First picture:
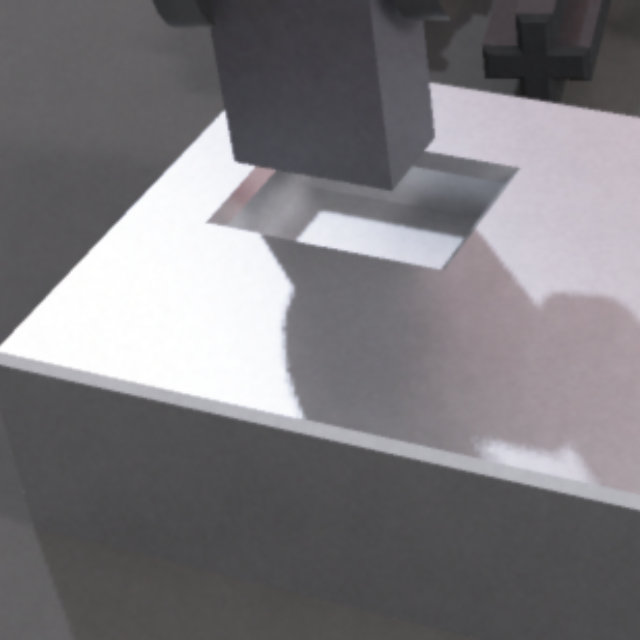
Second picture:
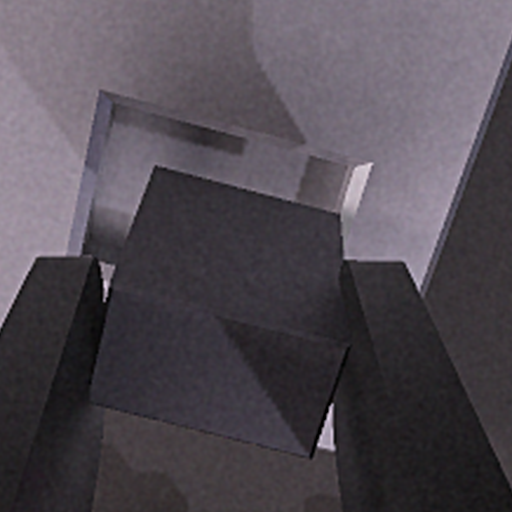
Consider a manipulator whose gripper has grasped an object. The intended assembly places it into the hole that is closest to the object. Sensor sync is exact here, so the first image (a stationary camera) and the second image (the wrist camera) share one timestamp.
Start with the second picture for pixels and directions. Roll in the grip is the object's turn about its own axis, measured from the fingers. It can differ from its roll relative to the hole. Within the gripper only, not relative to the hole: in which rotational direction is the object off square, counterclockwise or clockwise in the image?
Clockwise
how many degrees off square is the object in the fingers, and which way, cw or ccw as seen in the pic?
13.5° cw
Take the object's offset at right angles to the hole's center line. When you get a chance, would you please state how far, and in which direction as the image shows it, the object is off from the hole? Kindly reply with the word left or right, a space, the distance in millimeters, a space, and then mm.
right 2.4 mm
